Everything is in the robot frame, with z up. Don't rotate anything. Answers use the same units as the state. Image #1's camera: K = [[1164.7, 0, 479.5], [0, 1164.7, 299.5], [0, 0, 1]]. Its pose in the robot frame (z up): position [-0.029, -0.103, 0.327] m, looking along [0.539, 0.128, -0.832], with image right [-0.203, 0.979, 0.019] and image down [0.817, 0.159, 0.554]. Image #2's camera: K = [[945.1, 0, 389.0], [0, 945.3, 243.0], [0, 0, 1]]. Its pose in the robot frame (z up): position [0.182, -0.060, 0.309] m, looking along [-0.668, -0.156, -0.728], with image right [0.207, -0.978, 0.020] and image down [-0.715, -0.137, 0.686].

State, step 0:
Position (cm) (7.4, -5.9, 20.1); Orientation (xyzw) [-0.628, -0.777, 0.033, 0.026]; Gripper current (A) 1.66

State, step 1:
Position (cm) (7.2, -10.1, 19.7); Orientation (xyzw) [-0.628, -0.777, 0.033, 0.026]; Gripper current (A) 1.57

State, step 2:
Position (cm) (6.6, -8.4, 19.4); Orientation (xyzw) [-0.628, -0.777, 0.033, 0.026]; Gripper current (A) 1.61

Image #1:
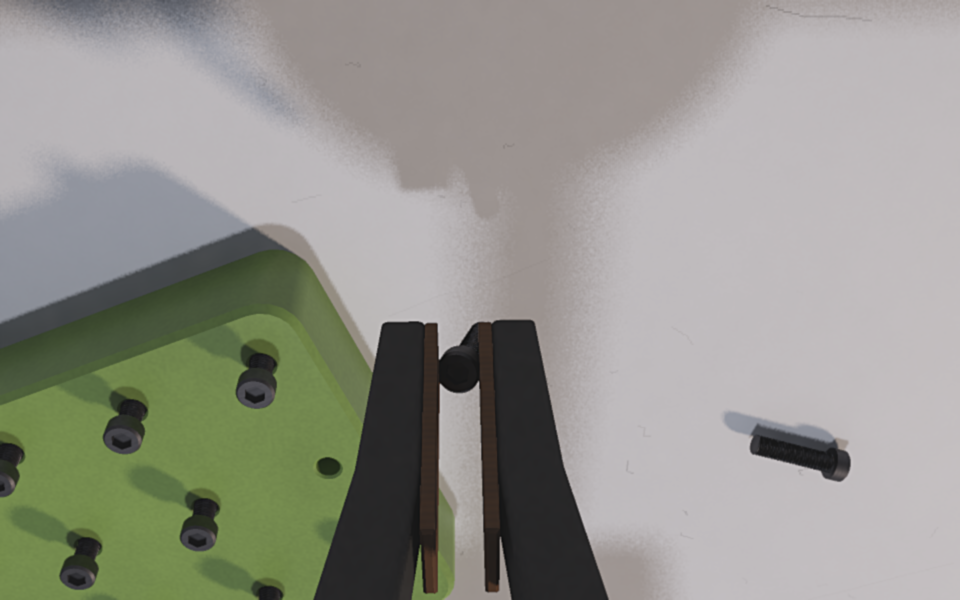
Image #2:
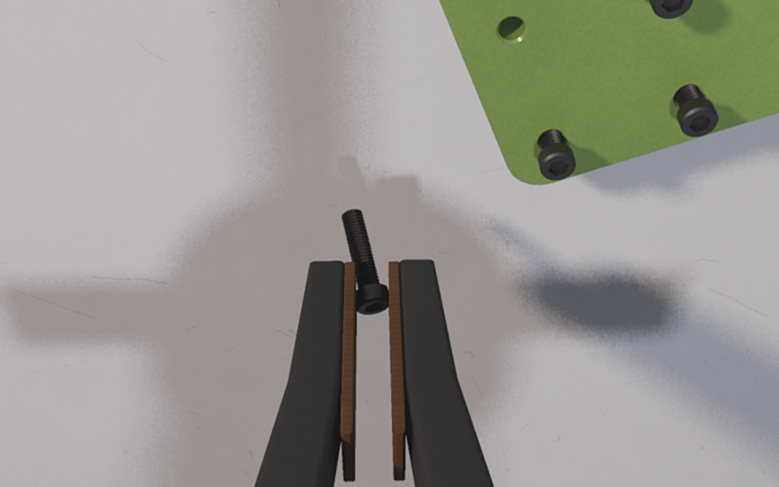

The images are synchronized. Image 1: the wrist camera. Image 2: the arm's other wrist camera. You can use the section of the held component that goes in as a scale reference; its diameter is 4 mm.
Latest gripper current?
1.61 A

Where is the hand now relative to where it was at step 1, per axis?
(-0.6, 1.7, -0.3)

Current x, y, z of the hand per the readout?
(6.6, -8.4, 19.4)

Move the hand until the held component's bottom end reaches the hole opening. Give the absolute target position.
(10.4, -10.3, 18.7)
